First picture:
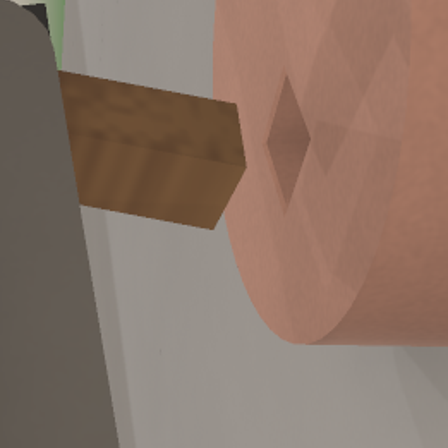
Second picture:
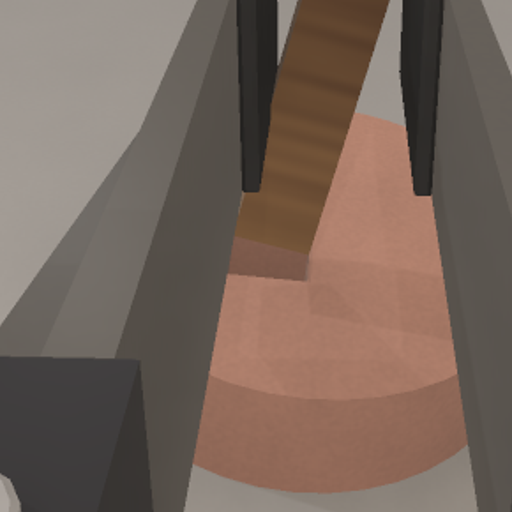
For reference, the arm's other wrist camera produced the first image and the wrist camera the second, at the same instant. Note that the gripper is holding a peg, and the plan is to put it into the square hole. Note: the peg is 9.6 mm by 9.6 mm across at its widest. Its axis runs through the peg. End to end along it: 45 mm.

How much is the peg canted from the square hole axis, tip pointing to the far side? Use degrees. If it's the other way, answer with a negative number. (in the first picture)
3.3
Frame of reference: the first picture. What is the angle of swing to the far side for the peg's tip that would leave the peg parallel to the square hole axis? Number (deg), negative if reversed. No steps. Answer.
-3.3
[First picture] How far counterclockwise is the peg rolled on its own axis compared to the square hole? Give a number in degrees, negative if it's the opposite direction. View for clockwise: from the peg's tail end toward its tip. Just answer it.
0.0
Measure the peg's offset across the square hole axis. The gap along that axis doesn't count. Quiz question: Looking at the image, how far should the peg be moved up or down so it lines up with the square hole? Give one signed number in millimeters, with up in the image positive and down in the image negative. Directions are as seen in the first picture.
+3 mm
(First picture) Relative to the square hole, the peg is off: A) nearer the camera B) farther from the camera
A
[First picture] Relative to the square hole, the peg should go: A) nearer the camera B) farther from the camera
B
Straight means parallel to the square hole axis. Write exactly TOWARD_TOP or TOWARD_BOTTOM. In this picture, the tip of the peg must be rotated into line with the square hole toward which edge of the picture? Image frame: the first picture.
TOWARD_TOP
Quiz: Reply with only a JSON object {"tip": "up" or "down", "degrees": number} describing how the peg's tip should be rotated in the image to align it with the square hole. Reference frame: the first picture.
{"tip": "up", "degrees": 10.6}
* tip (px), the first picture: [225, 166]
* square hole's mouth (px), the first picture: [284, 141]
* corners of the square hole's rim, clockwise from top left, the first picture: [283, 70], [308, 138], [284, 212], [263, 142]
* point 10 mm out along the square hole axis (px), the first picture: [190, 140]
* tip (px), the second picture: [273, 223]
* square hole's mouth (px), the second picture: [269, 247]
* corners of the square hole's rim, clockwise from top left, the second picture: [233, 217], [310, 225], [307, 279], [222, 271]
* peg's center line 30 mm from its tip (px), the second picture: [340, 5]
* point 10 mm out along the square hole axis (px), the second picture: [275, 183]
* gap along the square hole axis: 7 mm
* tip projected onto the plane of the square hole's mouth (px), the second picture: [268, 269]
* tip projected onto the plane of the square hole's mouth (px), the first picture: [294, 167]
